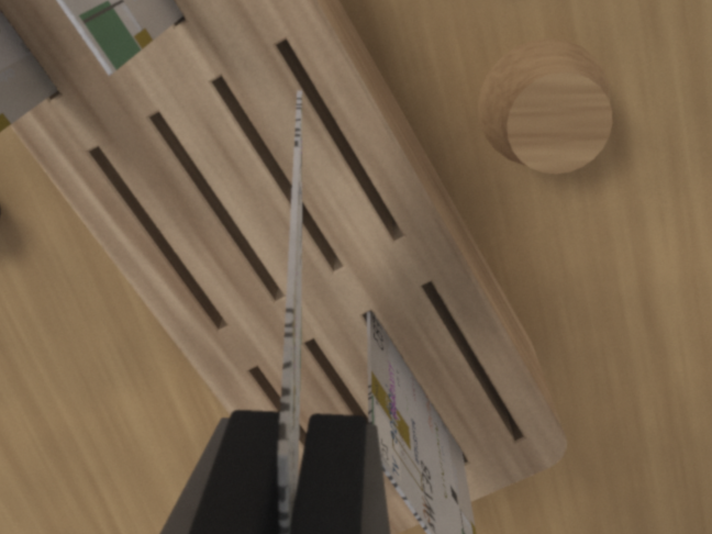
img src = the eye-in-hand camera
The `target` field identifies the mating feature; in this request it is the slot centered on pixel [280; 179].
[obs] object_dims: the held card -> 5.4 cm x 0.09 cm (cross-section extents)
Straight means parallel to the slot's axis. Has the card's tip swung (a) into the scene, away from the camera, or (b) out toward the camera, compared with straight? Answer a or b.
b
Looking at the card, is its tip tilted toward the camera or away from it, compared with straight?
toward
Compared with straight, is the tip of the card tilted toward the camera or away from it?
The tip is tilted 7.0° toward the camera.
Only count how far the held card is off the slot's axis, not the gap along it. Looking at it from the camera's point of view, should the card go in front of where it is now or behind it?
behind
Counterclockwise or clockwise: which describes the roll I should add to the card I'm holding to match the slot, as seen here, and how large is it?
Counterclockwise, 31.3°.
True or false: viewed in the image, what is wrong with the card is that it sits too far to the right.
True
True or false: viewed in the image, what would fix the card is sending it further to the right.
False
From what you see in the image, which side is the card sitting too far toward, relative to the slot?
The right
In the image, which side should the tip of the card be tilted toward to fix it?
Right
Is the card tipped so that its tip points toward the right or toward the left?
Its tip points toward the left.
